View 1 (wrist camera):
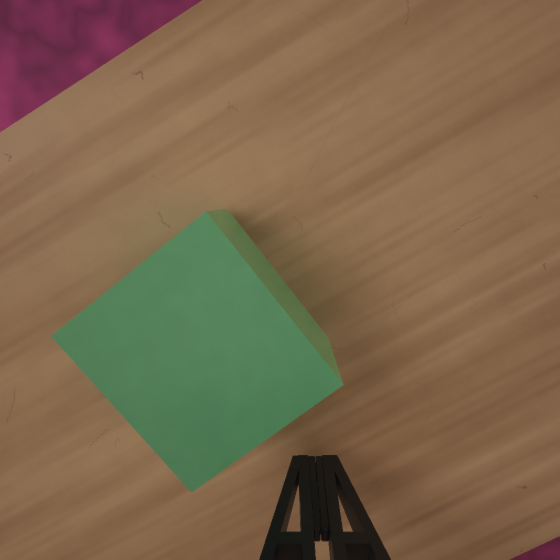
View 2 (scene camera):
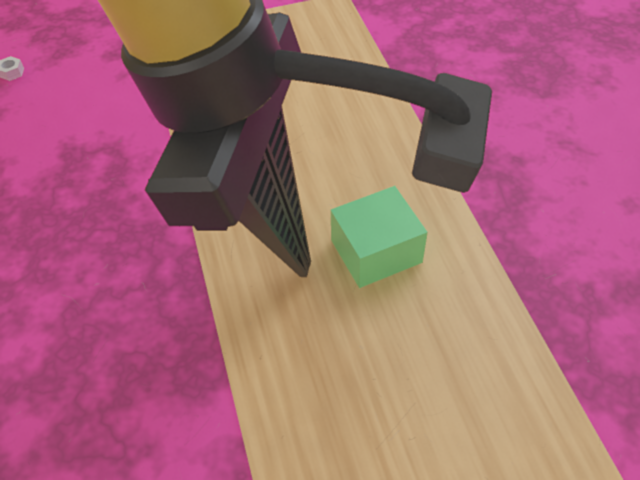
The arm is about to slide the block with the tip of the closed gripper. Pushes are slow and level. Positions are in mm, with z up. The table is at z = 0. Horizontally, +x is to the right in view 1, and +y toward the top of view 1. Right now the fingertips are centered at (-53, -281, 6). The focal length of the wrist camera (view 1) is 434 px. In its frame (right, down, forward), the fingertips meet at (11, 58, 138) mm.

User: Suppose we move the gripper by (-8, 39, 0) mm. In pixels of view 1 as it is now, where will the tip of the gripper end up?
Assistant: (290, 343)

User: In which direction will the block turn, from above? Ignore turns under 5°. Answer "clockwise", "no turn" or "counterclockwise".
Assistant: counterclockwise
